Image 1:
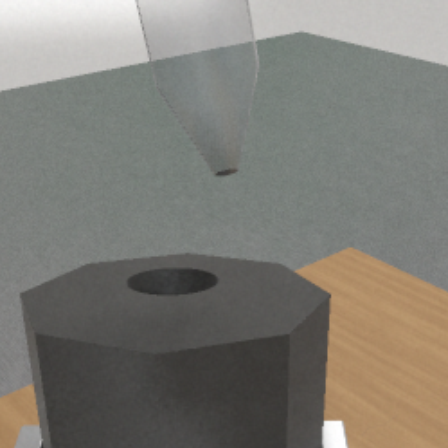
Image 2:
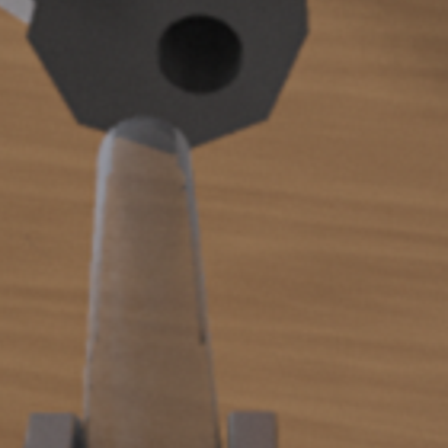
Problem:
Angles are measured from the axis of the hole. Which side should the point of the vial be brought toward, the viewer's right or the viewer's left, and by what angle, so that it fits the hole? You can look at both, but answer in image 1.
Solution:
The viewer's left, 11°
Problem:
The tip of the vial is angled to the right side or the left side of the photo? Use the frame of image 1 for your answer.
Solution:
It is angled to the right side.
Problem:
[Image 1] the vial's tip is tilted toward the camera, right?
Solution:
no
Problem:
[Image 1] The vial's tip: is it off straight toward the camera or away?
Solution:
Away, by 4°.
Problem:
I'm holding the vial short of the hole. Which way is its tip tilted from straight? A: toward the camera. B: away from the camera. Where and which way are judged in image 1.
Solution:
B
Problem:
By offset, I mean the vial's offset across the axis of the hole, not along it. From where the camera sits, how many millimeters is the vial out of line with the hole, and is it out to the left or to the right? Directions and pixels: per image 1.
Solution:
9.1 mm, to the right
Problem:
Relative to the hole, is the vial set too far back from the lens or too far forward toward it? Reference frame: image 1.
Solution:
Too far forward toward the lens, 4.1 mm.
